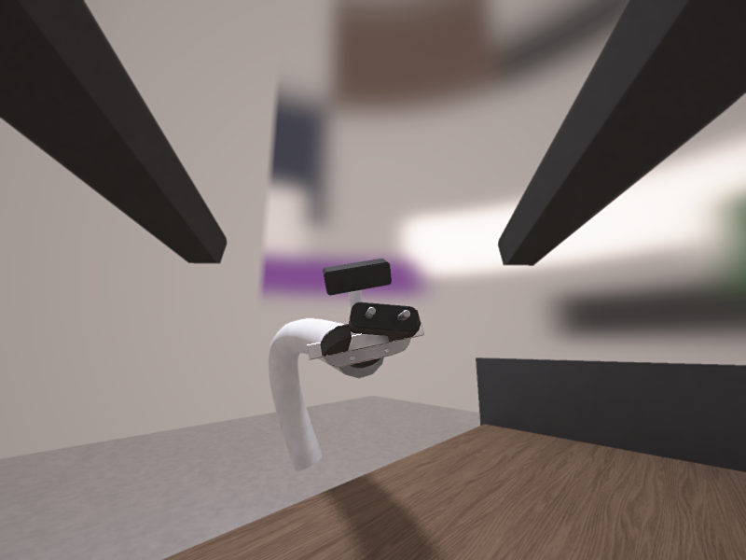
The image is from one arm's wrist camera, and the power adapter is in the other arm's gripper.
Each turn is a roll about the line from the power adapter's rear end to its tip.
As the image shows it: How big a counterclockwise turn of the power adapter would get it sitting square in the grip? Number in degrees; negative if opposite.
16
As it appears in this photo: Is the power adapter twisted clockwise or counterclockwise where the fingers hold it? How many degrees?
16° clockwise
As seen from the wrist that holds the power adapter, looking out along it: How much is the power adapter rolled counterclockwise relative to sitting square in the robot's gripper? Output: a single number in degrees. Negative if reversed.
16
